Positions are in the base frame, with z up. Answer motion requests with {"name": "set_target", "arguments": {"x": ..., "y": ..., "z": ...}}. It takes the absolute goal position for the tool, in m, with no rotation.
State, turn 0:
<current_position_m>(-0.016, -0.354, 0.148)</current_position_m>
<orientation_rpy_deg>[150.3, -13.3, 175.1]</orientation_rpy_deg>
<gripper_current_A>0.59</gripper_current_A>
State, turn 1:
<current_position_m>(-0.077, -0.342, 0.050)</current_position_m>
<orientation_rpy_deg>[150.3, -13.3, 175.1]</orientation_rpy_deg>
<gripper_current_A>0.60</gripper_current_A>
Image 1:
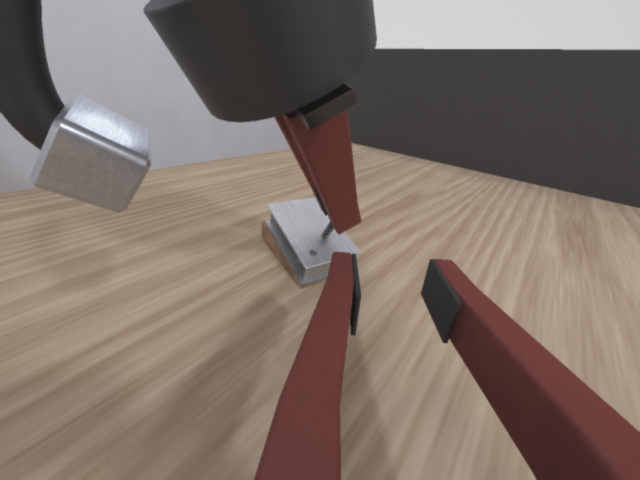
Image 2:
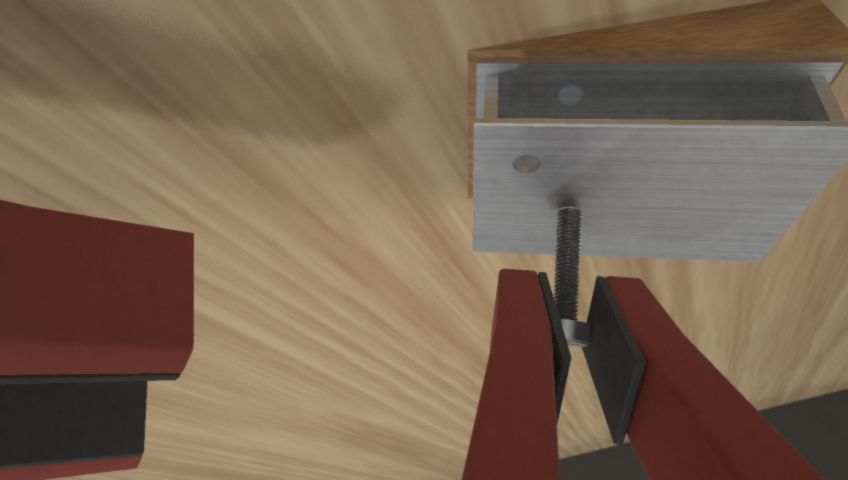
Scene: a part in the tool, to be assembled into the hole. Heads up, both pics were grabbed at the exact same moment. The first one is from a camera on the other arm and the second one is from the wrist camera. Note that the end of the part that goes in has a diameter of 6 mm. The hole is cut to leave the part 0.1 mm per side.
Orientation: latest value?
[150.3, -13.3, 175.1]
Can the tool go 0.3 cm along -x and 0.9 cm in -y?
{"name": "set_target", "arguments": {"x": -0.080, "y": -0.351, "z": 0.050}}
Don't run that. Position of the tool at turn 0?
(-0.016, -0.354, 0.148)
